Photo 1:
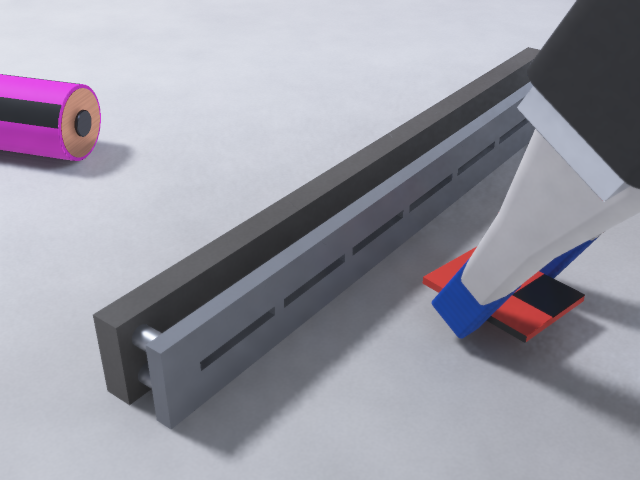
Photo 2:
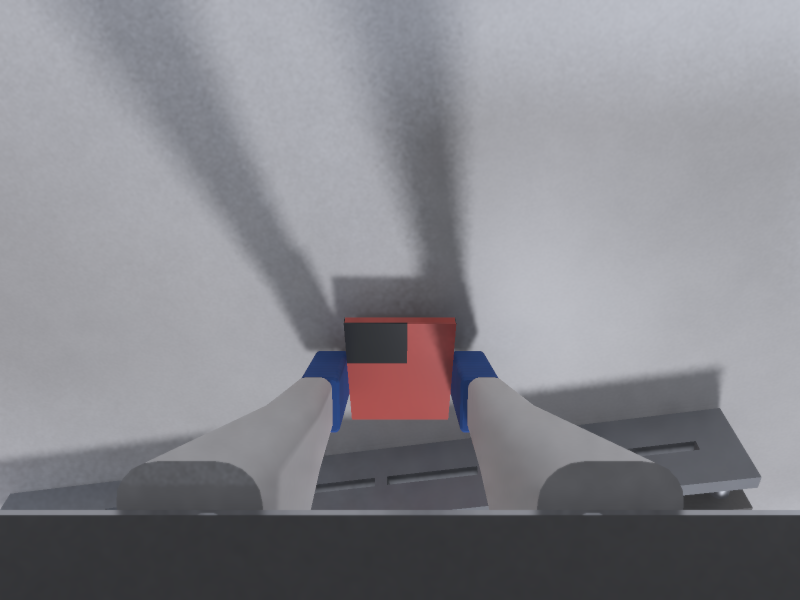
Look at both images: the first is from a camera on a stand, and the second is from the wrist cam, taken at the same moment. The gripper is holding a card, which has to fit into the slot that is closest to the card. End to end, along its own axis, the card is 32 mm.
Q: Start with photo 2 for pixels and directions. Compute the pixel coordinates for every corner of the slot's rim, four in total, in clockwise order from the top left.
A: (387,476), (477,466), (478,474), (387,484)

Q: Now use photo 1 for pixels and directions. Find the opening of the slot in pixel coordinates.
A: (378,232)

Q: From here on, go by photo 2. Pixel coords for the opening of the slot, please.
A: (431,475)

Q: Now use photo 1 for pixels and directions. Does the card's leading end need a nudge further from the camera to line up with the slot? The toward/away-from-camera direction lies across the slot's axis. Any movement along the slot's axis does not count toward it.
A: No

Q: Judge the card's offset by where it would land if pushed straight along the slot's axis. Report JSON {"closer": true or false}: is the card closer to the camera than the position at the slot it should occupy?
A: {"closer": false}

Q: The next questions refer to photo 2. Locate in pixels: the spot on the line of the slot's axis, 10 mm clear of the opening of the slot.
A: (425,452)

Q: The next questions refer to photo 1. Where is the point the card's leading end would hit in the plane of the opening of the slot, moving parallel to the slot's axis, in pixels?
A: (387,236)

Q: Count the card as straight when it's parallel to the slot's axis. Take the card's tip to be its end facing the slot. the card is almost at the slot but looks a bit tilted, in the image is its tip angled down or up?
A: its tip is angled up.

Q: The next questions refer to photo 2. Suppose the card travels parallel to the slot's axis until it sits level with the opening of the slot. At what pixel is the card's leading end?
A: (414,465)

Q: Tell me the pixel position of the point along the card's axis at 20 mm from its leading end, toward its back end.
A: (400,360)

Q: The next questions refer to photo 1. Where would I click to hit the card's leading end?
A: (453,262)

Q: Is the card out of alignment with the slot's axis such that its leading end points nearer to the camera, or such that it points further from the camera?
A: Further

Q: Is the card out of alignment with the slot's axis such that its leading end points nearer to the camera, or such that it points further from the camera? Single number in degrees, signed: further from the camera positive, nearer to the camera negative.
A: +9

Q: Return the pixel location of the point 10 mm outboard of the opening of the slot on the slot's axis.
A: (410,244)

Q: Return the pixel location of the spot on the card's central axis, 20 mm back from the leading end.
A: (515,295)

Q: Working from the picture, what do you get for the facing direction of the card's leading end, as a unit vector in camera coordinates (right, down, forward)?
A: [-0.66, -0.40, 0.63]

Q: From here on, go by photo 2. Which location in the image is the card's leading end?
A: (400,416)
